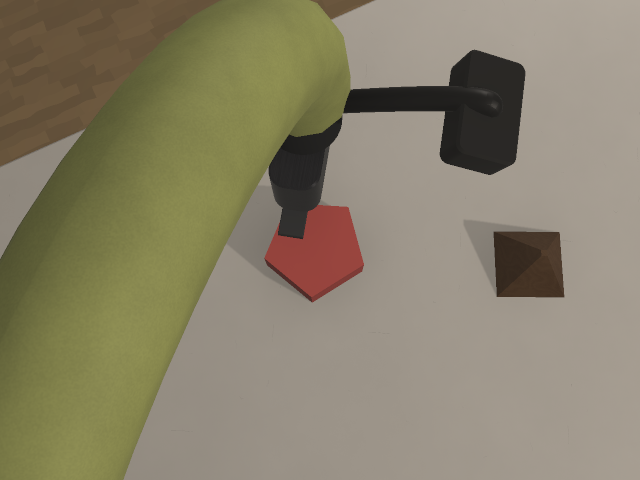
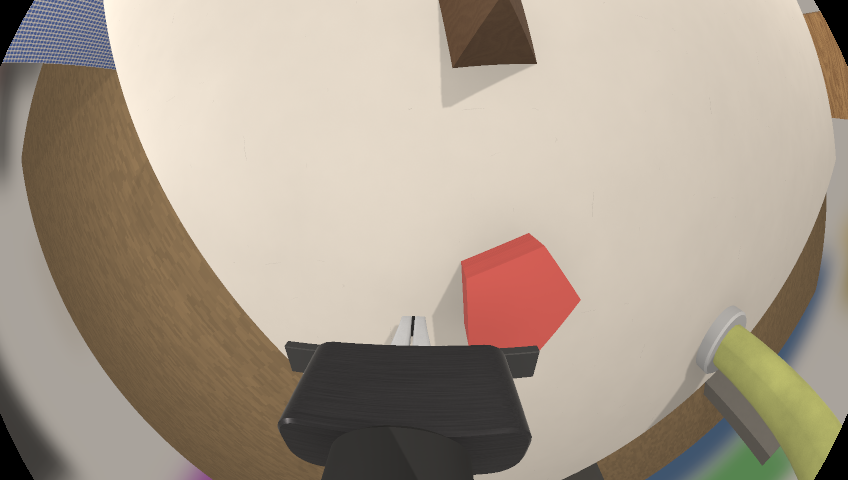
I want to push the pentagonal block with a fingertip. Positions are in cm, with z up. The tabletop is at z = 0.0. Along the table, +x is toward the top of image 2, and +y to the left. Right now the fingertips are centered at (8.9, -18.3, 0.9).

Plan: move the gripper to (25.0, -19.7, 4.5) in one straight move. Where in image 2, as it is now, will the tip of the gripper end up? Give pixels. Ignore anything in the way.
(439, 28)

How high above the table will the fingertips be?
4.5 cm

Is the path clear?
Yes
